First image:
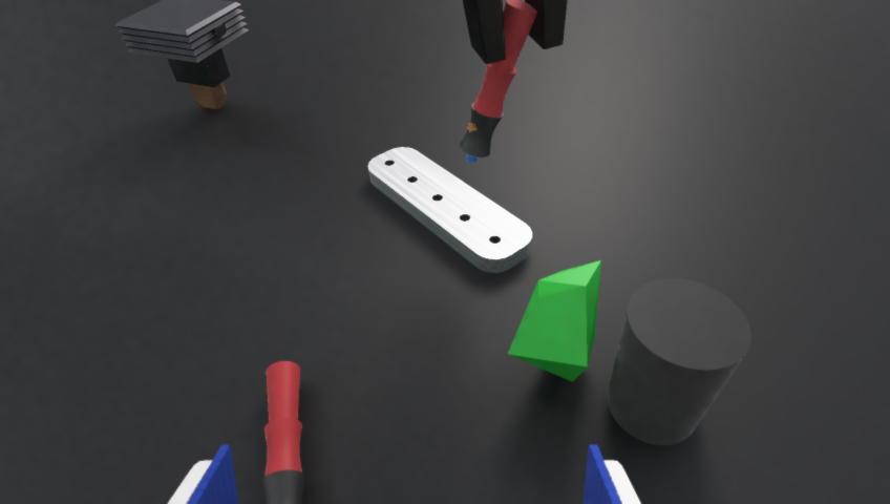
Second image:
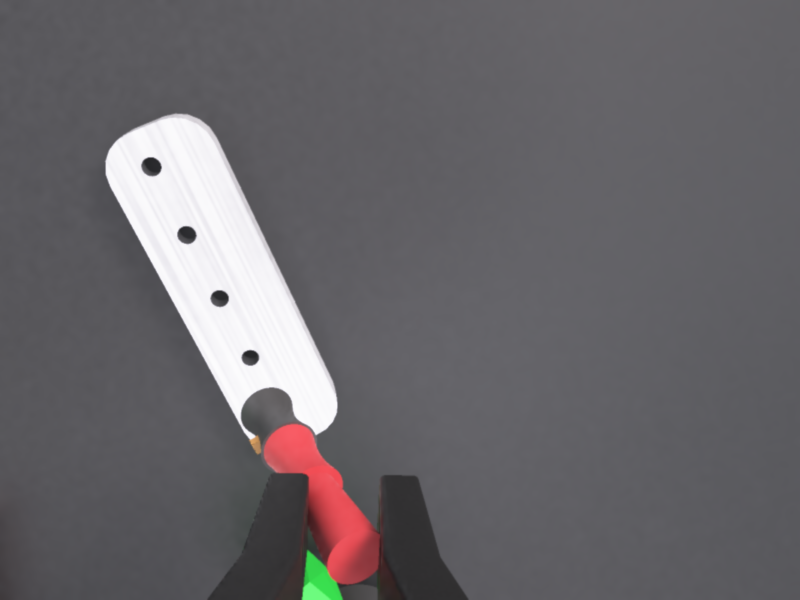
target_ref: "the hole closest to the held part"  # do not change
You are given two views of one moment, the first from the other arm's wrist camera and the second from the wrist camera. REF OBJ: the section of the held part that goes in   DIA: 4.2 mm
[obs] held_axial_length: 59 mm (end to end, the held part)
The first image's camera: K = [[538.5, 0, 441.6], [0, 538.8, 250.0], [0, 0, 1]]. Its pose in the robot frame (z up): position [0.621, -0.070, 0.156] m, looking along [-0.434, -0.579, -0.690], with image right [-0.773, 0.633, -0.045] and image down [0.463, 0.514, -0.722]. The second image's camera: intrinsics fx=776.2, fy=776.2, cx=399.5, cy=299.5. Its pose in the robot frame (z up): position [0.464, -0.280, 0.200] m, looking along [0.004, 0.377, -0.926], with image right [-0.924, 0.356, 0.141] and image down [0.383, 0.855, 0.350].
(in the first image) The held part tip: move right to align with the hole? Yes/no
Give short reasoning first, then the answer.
Leading end at (471, 160), hole at (464, 217)
Gap along the axis ≈ 27.4 mm
Pushed straight in, it lands at (471, 214)
Its miss has a component of 6.7 px right
Scale that way ≈ 2.35 px/mm
Offset = 6.7 / 2.35 = 2.9 mm
Final answer: no
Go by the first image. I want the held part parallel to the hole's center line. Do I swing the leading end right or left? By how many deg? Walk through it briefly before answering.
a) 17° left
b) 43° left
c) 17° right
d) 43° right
Leading end at (471, 160)
50 mm back along its center line: (513, 32)
If it were straight, that would be at (469, 32)
The difference has a component of 44.0 px right
At about 3.04 px/mm, that's 44.0 / 3.04 = 14.5 mm
Its tail end leans asin(14.5 / 50) = 17° that way, so its leading end points left
Final answer: c
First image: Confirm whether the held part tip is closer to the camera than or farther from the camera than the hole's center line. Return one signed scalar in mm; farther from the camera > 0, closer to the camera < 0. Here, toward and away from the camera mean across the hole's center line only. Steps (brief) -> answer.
The first image: leading end at (471, 160), hole at (464, 217)
The second image: leading end at (260, 401), hole at (250, 357)
Let g be the gap along the axis, d the offset away from the first image's camera, and s the offset to the right in the first image
s ≈ 2.9 mm
In the first image it looks 22.4 mm out along the axis: 0.76 g + 0.65 d - 0.01 s = 22.4
In the second image it looks 9.9 mm out along the axis: 0.42 g - 0.89 d + 0.18 s = 9.9
Solving: g = 27.4 mm, d = 2.4 mm
Final answer: +2.4
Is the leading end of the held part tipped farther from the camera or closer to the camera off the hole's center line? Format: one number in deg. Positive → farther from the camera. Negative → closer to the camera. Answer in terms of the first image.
-4
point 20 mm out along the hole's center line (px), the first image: (464, 179)
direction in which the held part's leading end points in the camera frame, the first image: [-0.25, 0.75, 0.62]
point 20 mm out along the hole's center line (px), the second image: (247, 392)
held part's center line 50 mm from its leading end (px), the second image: (338, 527)
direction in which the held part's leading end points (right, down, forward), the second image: [-0.43, -0.34, 0.83]
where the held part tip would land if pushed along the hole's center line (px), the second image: (263, 352)
